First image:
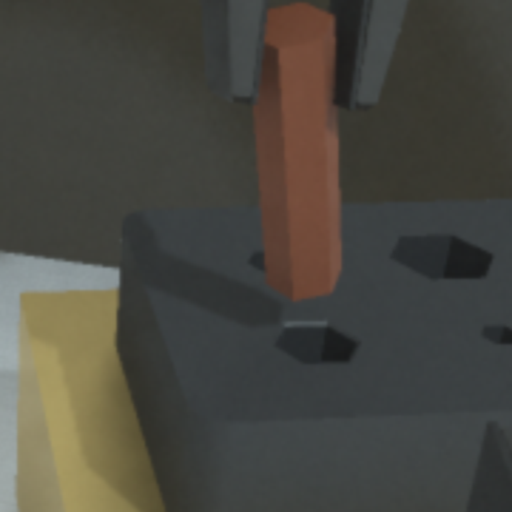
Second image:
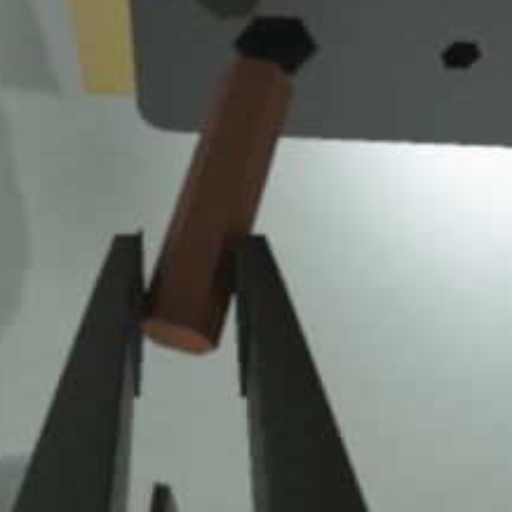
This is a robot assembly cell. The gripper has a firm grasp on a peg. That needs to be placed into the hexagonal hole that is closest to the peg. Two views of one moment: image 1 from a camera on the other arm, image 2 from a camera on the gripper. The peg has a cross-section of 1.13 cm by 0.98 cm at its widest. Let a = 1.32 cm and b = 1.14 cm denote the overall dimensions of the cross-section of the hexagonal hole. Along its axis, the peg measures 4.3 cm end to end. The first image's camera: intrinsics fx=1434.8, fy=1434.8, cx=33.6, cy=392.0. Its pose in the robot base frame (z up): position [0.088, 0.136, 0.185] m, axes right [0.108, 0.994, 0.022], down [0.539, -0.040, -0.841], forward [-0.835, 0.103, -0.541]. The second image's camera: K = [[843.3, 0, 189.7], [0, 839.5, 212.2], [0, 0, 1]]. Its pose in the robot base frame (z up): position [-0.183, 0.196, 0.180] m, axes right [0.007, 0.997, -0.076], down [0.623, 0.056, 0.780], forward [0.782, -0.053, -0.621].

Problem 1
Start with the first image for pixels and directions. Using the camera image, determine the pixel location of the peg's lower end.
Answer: [303, 276]
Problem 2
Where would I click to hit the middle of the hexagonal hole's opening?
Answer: [316, 341]
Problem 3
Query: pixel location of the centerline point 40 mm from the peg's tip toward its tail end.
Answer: [291, 42]
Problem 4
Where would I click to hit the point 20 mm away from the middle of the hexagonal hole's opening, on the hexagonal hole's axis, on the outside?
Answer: [333, 222]
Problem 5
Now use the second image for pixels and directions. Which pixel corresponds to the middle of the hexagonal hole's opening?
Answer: [274, 47]
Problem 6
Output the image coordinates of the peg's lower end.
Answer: [257, 80]
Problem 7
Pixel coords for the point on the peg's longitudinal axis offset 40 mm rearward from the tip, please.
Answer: [181, 319]
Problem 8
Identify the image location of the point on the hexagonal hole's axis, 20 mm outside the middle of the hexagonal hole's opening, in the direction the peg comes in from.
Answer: [273, 137]
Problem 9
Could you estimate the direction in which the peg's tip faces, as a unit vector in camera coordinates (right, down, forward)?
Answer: [0.28, -0.85, 0.45]
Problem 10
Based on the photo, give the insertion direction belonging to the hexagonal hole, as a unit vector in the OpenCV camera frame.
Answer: [0.08, -0.78, 0.62]
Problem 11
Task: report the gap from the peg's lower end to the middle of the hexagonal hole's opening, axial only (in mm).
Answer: 10 mm
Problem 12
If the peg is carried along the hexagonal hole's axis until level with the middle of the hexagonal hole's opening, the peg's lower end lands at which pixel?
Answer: [259, 36]
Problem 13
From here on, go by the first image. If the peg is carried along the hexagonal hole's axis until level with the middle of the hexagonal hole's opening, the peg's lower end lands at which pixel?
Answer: [295, 335]
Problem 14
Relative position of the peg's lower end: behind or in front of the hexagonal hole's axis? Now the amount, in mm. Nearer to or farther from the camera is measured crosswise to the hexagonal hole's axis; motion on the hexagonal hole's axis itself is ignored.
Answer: behind, 1 mm
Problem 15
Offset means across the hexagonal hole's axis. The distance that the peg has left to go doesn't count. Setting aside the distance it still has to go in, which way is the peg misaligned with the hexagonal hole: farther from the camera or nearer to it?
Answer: Farther
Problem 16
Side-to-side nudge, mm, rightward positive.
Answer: 3 mm
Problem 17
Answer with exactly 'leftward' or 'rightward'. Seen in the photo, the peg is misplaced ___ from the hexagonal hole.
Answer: leftward
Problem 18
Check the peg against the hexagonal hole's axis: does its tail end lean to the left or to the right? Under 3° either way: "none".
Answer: left
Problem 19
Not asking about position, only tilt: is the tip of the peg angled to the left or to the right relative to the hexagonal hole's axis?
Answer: right
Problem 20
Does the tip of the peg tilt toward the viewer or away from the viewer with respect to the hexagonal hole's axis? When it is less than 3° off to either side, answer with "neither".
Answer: away
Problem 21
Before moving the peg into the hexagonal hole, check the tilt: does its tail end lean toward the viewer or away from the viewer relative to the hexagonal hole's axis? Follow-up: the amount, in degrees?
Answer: toward, 14°
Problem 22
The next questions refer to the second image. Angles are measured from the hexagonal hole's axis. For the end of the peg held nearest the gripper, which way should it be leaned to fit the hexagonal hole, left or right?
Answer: right
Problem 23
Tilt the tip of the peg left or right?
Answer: Left
